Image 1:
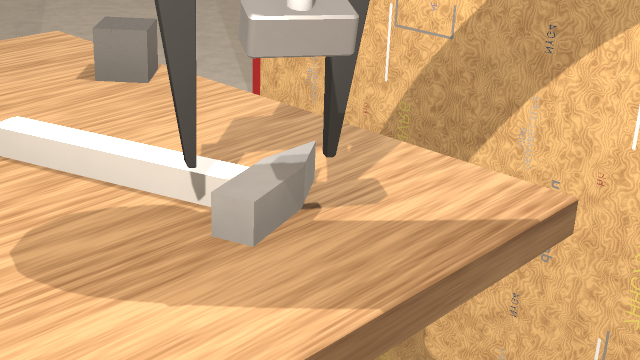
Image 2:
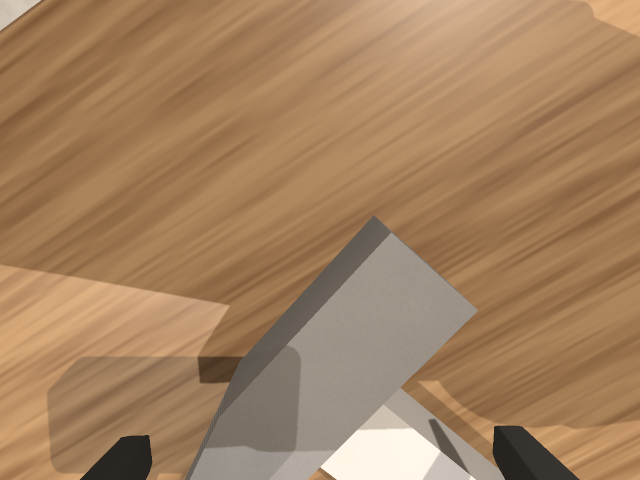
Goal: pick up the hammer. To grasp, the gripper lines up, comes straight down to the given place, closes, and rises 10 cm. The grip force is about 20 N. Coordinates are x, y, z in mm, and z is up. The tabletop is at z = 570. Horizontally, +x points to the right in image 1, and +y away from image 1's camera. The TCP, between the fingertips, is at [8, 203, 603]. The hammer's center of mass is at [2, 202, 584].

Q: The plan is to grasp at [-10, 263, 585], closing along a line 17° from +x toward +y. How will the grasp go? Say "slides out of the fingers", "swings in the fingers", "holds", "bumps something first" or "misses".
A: bumps something first
